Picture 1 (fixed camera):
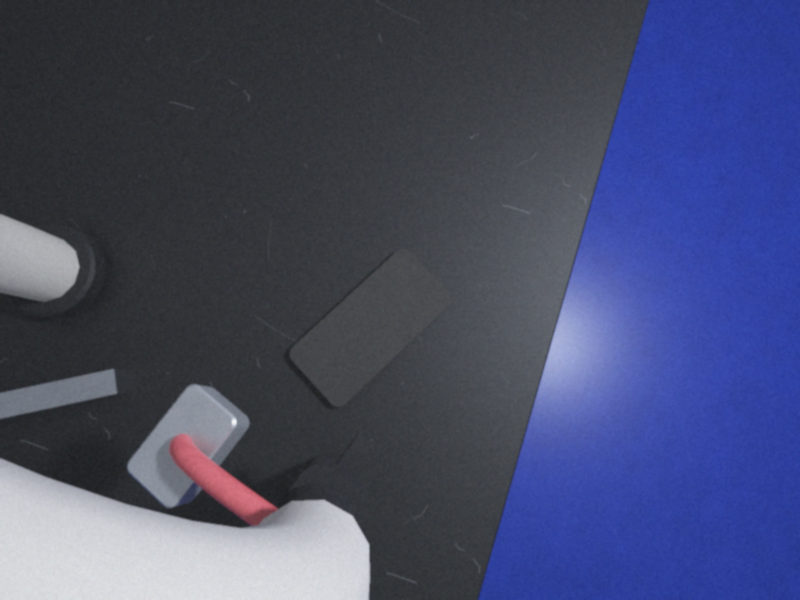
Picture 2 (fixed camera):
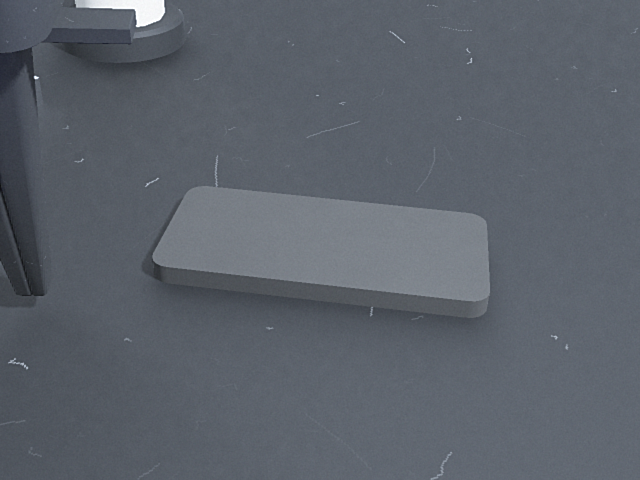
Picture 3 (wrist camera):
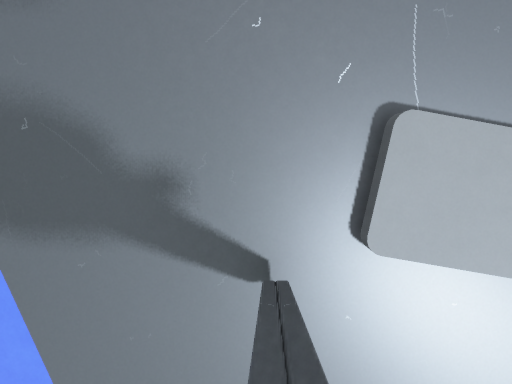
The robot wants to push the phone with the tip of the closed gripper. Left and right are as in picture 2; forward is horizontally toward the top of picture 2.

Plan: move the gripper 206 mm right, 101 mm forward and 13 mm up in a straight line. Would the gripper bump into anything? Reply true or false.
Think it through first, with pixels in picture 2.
Path of the gripper's tip: (35, 287) to (488, 161)
Height above the table: 10 mm to 23 mm
Nothing is in the way.
Answer: false
